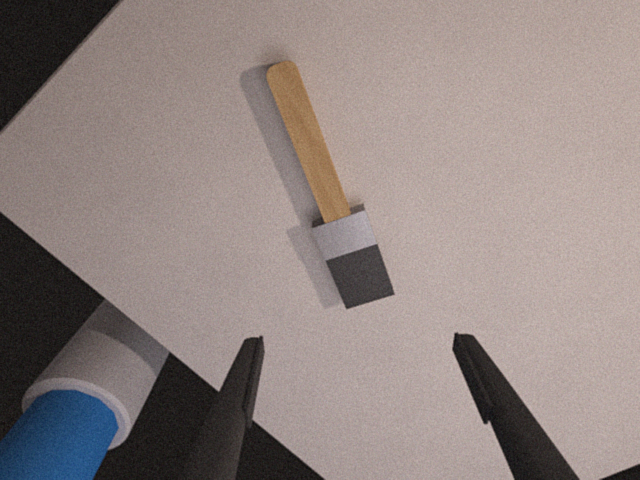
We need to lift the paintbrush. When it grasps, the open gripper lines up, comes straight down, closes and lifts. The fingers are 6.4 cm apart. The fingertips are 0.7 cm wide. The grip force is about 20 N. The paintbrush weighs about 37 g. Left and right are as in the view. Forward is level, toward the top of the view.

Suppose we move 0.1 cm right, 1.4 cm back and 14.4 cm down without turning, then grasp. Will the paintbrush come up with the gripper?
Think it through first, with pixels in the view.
Open fingertips: [294, 217] and [389, 215]
Their height above the table: 0.6 cm
Way in: clear.
The fingers overlap it by 0.7 cm from their tips.
Width at the pads: 3.1 cm
Once gripped, the pads press on it about 20° from head-on.
Weight: about 37 g
Center of mass: [337, 213], 0.4 cm horizontally from the middle of where it's gripped
The pads can hold that.
Answer: Yes

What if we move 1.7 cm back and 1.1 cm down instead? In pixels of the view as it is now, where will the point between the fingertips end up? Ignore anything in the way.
[353, 358]

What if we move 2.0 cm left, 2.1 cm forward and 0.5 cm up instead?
[298, 297]
